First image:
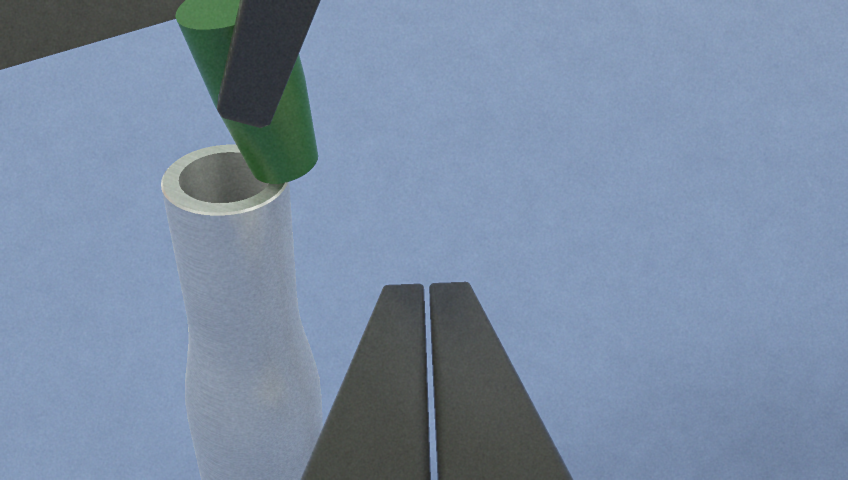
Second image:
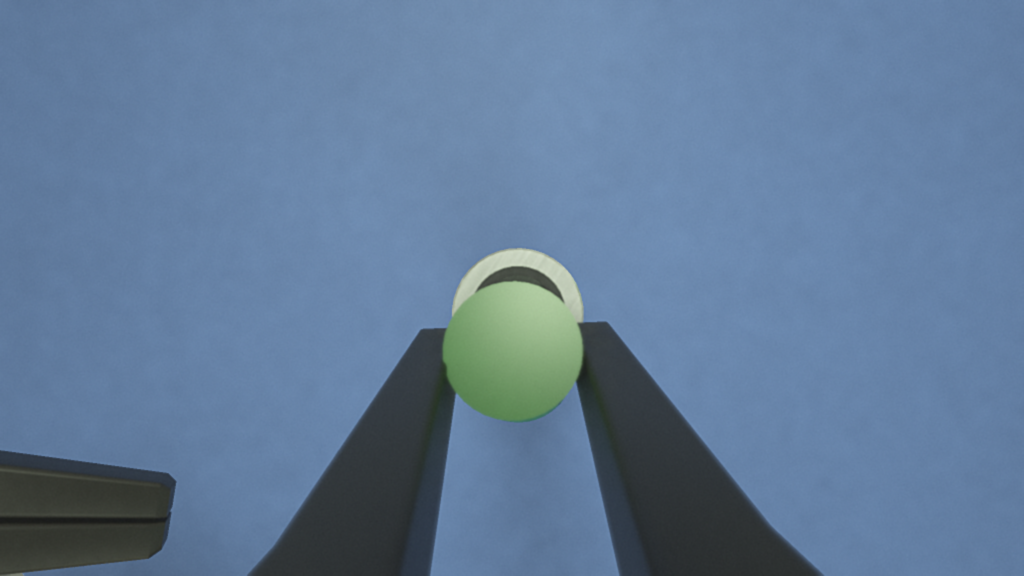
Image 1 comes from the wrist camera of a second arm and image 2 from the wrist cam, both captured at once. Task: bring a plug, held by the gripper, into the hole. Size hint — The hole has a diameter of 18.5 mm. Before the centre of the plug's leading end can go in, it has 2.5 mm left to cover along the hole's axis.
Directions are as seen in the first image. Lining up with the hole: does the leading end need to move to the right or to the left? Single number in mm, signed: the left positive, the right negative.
+12.1
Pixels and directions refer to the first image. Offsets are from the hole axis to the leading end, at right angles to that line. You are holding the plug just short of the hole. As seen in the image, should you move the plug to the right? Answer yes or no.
No
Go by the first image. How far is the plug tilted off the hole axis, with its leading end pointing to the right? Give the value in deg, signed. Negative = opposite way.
+13
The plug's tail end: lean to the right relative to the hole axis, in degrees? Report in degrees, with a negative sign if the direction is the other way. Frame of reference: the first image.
-13
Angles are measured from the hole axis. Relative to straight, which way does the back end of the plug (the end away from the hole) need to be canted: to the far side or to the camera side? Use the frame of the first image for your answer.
Far side
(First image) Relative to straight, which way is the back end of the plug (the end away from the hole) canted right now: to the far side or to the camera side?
Camera side
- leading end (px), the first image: (285, 162)
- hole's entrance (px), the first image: (225, 176)
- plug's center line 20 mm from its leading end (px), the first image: (255, 77)
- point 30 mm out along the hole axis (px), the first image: (207, 37)
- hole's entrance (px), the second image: (517, 313)
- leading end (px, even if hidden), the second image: (523, 378)
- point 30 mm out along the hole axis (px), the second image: (517, 315)
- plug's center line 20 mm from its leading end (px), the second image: (517, 364)
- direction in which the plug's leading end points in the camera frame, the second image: [0.06, 0.25, 0.97]
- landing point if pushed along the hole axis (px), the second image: (523, 376)
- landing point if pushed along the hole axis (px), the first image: (285, 172)
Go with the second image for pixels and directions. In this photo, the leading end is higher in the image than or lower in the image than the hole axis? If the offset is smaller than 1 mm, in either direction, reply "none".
lower
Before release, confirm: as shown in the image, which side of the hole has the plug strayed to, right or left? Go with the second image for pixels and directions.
Right
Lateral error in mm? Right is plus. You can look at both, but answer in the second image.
1.0 mm
